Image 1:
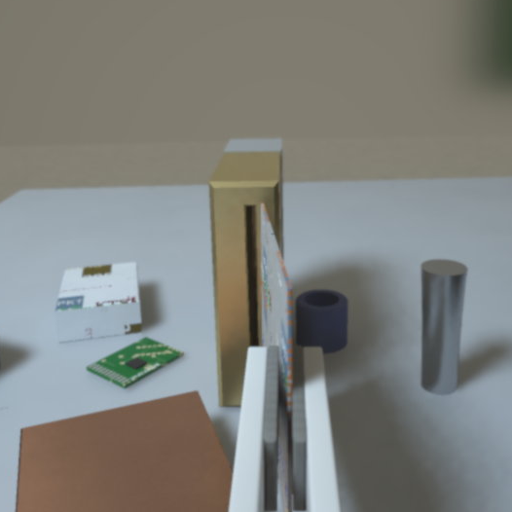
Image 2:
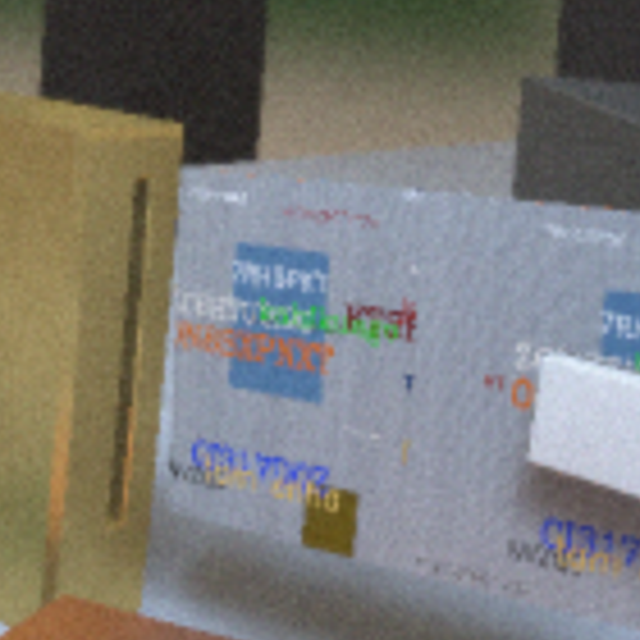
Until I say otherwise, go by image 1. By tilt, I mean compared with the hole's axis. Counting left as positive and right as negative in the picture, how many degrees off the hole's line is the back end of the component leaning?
-5°

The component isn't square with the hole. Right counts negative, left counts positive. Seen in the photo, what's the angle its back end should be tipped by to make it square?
5°

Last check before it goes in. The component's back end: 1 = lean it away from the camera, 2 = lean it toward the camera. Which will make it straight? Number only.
1

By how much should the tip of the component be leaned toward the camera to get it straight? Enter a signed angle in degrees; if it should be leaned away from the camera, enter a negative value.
5°

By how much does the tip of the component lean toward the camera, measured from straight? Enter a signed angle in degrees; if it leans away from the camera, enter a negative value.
-5°

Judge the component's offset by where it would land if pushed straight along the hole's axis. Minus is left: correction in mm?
-3 mm

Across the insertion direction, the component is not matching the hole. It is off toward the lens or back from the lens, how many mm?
Toward the lens, 4 mm.

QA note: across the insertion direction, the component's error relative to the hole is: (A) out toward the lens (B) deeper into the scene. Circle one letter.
A

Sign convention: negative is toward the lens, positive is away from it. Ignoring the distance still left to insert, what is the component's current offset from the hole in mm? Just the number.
-4
